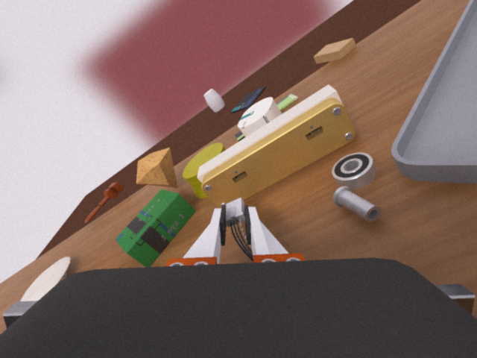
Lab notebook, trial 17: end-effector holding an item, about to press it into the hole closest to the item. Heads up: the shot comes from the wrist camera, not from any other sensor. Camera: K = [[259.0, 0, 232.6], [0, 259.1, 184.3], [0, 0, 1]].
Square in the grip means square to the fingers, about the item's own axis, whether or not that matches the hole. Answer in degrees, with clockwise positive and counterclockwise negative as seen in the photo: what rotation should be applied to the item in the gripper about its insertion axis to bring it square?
+26°

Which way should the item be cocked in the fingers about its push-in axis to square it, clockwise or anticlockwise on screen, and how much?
clockwise, 26°

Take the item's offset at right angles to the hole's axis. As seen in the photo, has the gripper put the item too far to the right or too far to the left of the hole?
It has put it too far to the left.

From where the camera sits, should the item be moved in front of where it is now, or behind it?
in front

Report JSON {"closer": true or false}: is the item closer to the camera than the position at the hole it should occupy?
{"closer": false}
